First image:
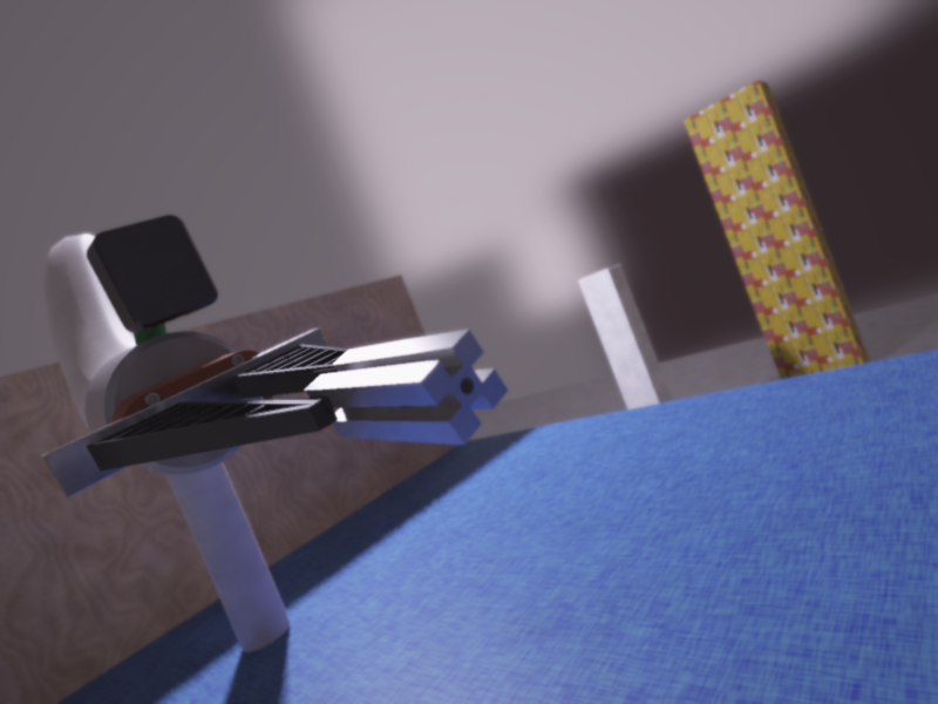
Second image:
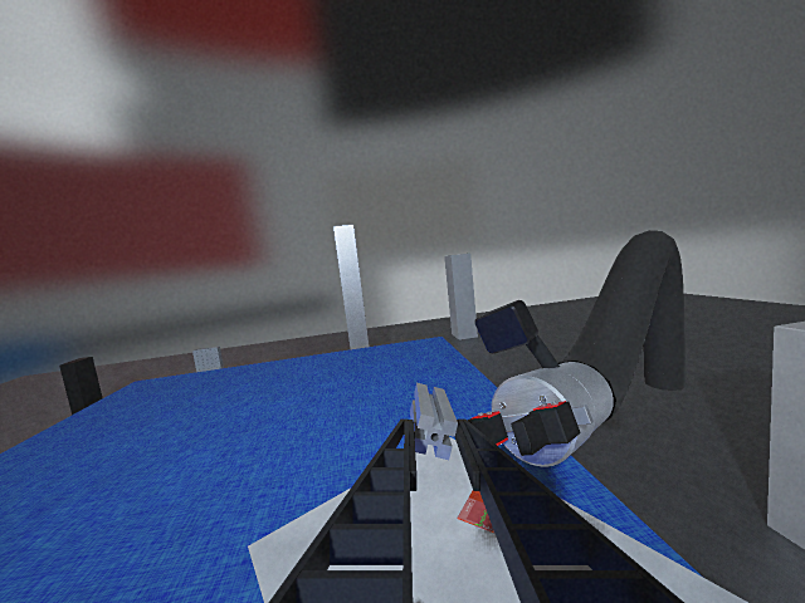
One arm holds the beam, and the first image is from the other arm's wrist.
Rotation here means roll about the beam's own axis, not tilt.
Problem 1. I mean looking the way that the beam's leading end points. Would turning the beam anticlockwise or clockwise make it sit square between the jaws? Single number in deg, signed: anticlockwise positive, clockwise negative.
13

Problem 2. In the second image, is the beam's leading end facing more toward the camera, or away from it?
Away

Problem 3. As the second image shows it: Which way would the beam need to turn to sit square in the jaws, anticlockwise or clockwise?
Anticlockwise

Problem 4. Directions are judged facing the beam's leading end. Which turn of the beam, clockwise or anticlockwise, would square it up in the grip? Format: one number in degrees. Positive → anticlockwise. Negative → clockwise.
-13

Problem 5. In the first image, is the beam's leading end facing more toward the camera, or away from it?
Toward

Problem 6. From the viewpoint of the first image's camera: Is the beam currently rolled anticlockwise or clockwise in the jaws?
Anticlockwise
